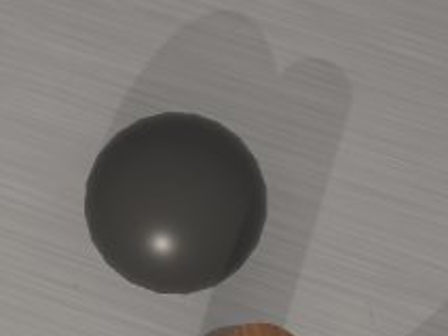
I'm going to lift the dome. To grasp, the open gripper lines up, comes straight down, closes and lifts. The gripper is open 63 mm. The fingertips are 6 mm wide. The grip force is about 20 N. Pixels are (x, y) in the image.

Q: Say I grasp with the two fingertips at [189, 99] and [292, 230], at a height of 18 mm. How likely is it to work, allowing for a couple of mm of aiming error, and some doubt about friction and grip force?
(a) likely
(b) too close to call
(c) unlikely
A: c
